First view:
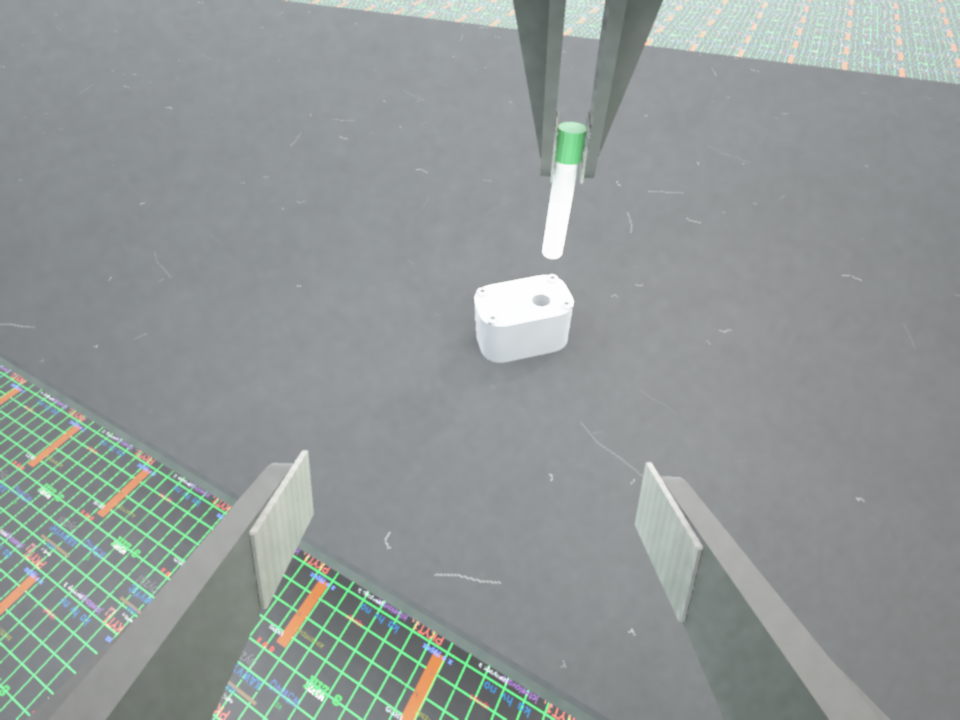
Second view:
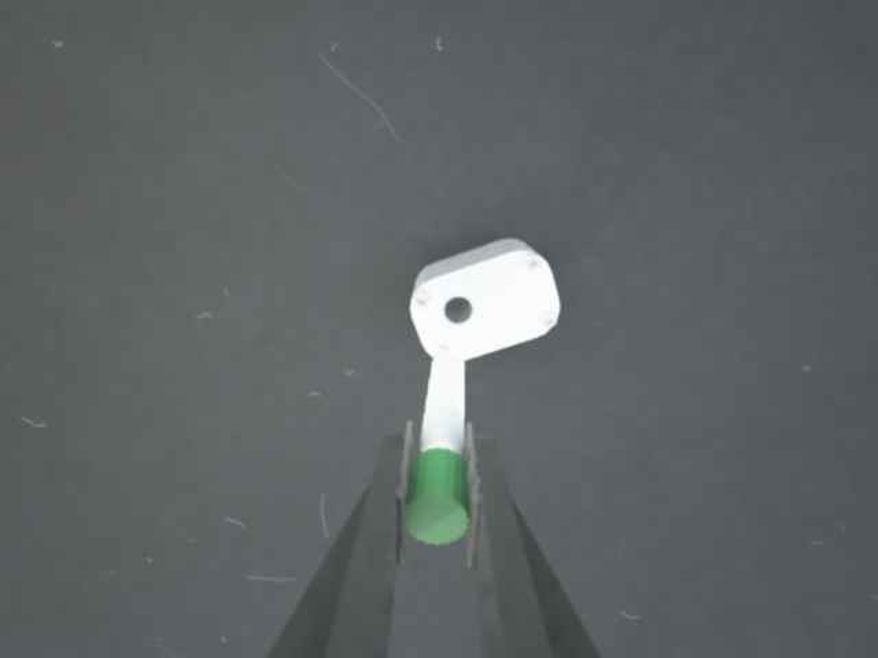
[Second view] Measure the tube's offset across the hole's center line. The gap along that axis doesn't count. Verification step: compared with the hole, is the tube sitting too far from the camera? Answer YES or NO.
YES
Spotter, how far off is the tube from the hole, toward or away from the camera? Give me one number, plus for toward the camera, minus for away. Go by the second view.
-10.3 mm
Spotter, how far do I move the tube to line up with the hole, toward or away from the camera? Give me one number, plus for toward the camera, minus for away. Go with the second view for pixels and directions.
+10.3 mm
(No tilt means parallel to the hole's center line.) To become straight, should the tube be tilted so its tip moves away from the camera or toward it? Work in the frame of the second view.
It should be tilted so its tip moves away from the camera.
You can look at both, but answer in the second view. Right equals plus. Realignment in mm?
4.9 mm
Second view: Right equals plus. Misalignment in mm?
-4.9 mm
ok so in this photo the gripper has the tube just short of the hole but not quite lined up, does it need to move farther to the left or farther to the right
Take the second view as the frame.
farther to the right
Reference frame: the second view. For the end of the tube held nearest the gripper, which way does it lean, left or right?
left
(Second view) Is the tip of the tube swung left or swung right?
It's swung right.
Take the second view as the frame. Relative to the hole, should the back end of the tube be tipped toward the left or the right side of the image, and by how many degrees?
Toward the right side, 3 degrees
